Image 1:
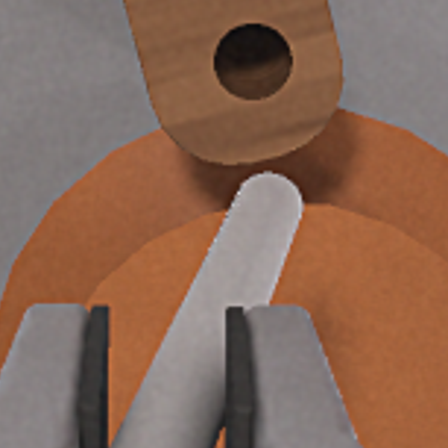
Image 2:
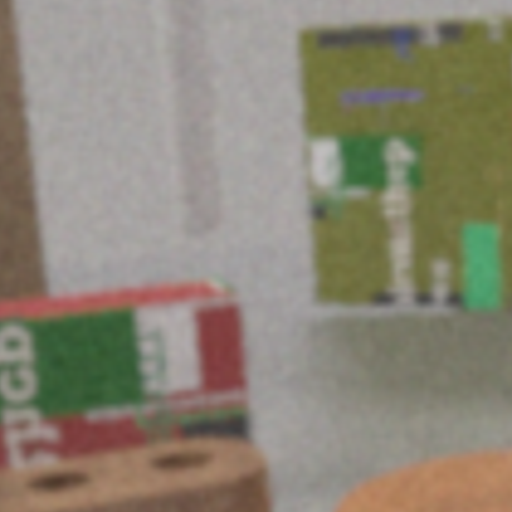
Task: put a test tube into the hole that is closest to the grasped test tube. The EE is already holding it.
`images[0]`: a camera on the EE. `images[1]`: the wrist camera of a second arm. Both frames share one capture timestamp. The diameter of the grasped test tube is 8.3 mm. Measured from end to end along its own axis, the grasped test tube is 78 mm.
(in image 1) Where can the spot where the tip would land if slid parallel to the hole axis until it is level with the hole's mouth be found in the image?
(254, 109)
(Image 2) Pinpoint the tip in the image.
(200, 226)
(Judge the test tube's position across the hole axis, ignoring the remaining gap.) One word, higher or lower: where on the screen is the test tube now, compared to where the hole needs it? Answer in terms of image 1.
lower
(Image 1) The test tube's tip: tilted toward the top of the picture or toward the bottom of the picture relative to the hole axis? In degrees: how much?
Down, 1°
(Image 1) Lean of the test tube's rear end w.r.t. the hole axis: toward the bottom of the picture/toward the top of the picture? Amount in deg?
Up, 1°
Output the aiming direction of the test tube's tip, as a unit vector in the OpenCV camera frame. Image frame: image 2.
[0.07, 0.88, 0.47]
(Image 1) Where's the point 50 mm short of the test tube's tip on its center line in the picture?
(200, 363)
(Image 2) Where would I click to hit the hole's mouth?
(182, 460)
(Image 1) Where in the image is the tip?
(270, 203)
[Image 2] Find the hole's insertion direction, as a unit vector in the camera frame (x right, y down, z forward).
[0.07, 0.95, 0.30]
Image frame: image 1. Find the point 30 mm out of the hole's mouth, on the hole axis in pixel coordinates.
(262, 118)
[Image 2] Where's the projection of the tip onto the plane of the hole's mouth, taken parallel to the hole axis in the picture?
(221, 456)
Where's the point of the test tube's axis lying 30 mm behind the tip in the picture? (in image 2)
(184, 58)
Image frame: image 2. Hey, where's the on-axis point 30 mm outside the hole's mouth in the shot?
(167, 301)
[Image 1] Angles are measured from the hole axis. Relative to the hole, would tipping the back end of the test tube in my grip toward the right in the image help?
Yes
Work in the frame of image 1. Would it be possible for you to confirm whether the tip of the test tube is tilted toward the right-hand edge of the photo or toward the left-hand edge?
It is tilted toward the right-hand edge.
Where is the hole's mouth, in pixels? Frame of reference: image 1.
(252, 61)
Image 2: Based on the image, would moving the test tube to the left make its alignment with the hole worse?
No
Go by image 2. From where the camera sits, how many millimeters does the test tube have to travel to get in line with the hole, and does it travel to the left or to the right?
7.1 mm, to the left
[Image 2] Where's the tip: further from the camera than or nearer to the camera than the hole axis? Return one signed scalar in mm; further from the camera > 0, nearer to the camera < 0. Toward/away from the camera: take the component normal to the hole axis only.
0.3
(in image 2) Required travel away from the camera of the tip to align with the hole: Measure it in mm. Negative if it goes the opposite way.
-0.3
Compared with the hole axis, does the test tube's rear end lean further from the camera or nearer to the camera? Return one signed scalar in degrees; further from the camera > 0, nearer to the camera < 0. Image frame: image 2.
-11
